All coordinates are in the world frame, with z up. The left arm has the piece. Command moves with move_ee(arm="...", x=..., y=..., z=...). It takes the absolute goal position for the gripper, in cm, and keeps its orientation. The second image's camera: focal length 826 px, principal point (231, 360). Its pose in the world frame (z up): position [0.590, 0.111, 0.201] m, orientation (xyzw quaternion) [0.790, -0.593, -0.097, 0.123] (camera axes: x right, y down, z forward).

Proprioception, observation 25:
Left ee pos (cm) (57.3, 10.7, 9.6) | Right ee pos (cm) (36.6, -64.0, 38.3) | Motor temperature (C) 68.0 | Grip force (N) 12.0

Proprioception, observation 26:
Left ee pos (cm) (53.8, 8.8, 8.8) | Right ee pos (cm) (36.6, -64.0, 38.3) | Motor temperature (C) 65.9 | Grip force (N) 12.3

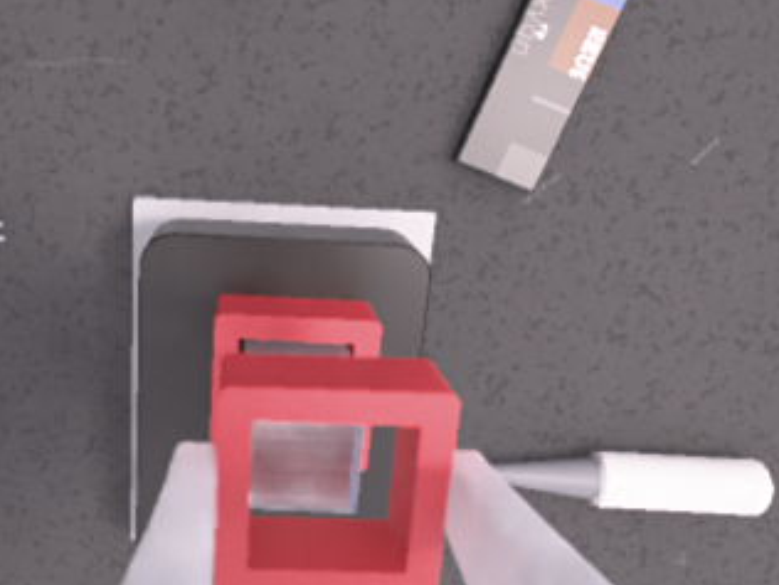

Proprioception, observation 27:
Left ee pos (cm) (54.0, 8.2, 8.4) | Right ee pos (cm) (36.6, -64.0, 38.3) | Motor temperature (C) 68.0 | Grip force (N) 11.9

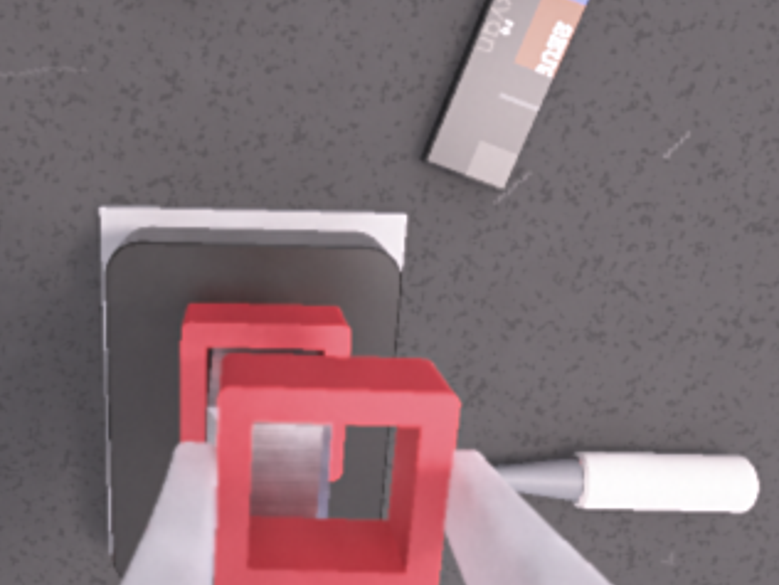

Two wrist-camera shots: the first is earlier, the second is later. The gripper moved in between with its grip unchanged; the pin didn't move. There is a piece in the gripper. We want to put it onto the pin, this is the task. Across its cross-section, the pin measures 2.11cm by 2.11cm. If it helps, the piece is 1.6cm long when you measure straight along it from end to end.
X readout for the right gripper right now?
36.6 cm
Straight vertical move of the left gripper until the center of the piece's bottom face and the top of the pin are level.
move_ee(arm="left", x=54.0, y=8.2, z=8.2)
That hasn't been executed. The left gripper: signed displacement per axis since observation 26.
(0.2, -0.6, -0.4)
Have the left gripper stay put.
move_ee(arm="left", x=54.0, y=8.2, z=8.4)
